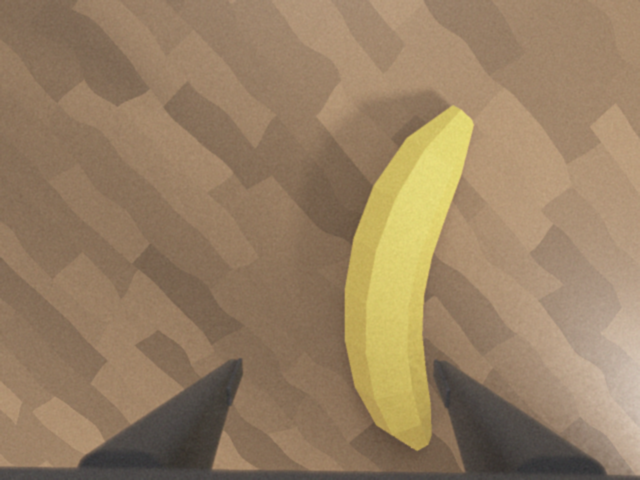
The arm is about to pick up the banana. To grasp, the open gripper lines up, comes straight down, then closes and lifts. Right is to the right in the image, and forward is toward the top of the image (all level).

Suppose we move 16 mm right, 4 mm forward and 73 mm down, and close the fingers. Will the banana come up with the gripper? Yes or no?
Yes

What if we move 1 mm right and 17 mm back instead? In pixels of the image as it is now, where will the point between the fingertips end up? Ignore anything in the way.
[341, 431]

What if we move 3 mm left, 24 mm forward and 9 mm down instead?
[324, 260]

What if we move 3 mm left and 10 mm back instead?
[325, 403]
